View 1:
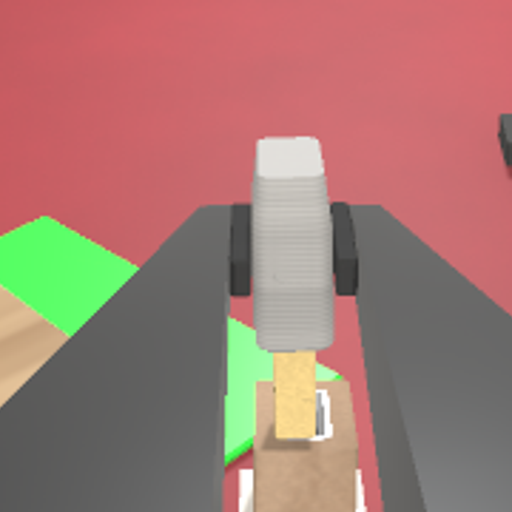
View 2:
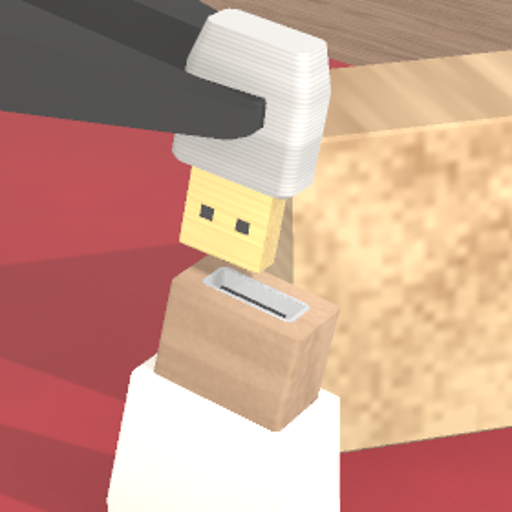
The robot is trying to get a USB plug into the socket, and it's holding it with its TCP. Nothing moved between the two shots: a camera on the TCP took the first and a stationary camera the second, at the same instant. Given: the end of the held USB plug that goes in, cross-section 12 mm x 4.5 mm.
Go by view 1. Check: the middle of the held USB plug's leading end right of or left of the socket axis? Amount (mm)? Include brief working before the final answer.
Tip at (294,414), socket at (304,413)
Gap along the axis ≈ 2.9 mm
Pushed straight in, it lands at (293,436)
Its miss has a component of 9.8 px left
Scale that way ≈ 8.58 px/mm
Offset = 9.8 / 8.58 = 1.1 mm
=> left, 1.1 mm
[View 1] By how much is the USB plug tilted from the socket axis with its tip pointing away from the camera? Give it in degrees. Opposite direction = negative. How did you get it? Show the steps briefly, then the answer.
Tip at (294,414)
30 mm back along its center line: (289,166)
If it were straight, that would be at (296,163)
The difference has a component of 2.9 px closer to the camera
At about 2.43 px/mm, that's 2.9 / 2.43 = 1.2 mm
Its back end leans asin(1.2 / 30) = 2° that way, so its tip points farther from the camera
=> 2
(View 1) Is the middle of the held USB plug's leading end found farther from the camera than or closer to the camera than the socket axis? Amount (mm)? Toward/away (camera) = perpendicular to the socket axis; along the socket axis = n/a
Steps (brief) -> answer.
View 1: tip at (294,414), socket at (304,413)
View 2: tip at (226,253), socket at (256,294)
Let g be the gap along the axis, d the offset away from view 1's camera, and s the offset to the right in view 1
s ≈ -1.1 mm
In view 1 it looks -0.1 mm out along the axis: 0.9 g + 0.44 d = -0.1
In view 2 it looks -5.0 mm across the axis (right is positive): 0.91 d - 0.42 s = -5.0
Solving: g = 2.8 mm, d = -6.0 mm
=> closer, 6.0 mm
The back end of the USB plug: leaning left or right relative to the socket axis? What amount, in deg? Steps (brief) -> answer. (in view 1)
Tip at (294,414)
30 mm back along its center line: (289,166)
If it were straight, that would be at (296,163)
The difference has a component of 7.0 px left
At about 9.35 px/mm, that's 7.0 / 9.35 = 0.7 mm
Its back end leans asin(0.7 / 30) = 1° that way, so its tip points right
=> left, 1 degree
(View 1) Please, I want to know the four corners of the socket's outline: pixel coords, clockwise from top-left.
(283,391), (322,391), (326,436), (284,436)
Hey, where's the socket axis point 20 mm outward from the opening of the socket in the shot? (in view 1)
(306,257)
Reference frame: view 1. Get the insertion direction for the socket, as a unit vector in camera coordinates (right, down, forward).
[0.00, 1.00, 0.09]
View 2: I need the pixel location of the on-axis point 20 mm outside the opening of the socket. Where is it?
(286,157)
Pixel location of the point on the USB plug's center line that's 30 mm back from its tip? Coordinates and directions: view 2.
(265,39)
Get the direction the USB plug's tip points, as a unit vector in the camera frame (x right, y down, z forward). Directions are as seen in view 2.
[-0.17, 0.89, 0.42]
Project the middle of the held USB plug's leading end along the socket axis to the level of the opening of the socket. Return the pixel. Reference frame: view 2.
(222,272)
